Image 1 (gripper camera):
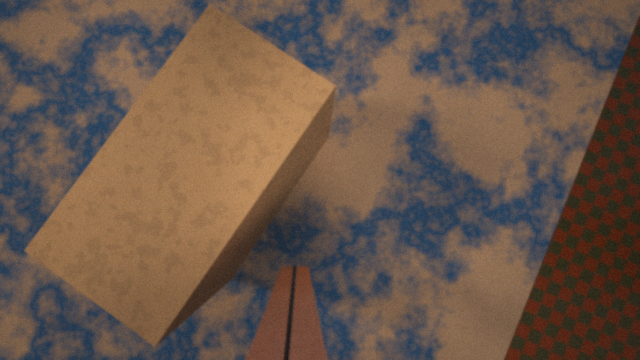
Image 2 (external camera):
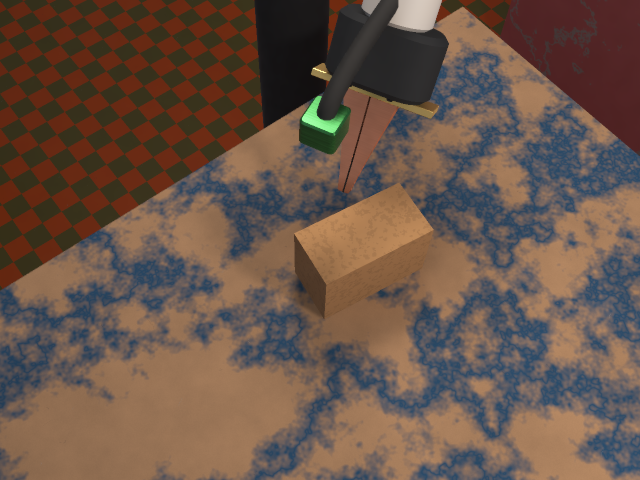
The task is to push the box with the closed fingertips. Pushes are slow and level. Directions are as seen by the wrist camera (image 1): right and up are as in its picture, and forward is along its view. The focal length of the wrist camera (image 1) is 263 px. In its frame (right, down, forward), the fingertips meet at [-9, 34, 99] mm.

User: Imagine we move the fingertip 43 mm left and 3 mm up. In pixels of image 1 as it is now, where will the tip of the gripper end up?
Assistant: [181, 263]

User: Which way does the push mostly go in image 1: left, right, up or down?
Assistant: left

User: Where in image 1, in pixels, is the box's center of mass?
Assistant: [223, 176]

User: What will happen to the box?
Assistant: It slides, and turns clockwise by about 20° (seen from above).

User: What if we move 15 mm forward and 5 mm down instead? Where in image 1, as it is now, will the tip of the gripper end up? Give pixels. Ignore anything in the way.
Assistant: [298, 269]
